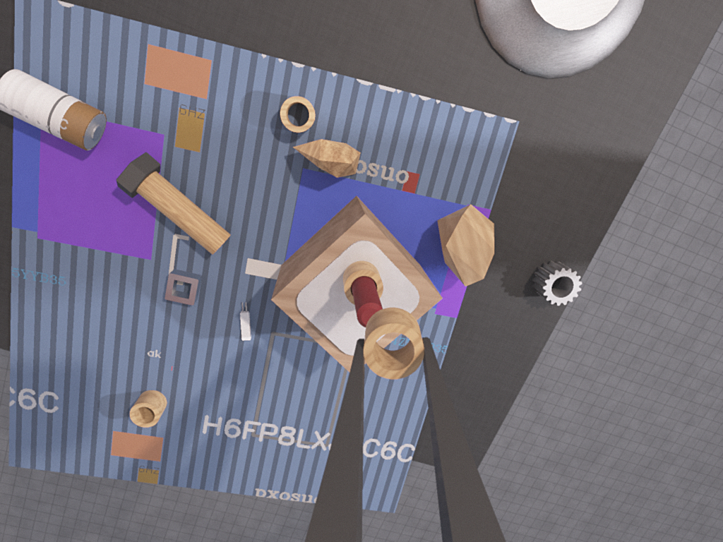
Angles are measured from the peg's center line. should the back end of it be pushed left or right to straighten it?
right
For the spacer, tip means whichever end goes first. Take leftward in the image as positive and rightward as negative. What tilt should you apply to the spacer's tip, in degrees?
6°
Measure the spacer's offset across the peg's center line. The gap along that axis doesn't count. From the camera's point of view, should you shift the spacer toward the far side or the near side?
The far side
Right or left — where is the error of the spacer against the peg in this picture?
Right
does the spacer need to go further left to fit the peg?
yes
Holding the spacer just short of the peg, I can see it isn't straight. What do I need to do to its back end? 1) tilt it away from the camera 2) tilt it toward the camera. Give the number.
1
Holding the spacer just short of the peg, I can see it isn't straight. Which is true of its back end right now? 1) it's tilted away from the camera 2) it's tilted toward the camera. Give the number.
2
